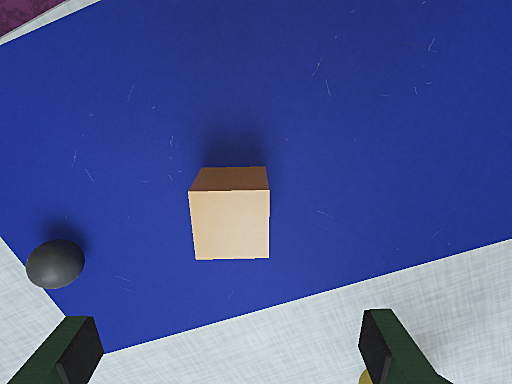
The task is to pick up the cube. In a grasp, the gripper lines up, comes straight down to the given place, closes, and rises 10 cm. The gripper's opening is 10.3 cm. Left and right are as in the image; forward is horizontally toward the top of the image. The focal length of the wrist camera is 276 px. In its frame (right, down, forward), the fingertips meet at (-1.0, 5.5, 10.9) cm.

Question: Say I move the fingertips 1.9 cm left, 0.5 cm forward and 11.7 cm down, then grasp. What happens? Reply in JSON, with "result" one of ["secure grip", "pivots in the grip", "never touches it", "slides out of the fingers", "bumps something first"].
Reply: {"result": "secure grip"}
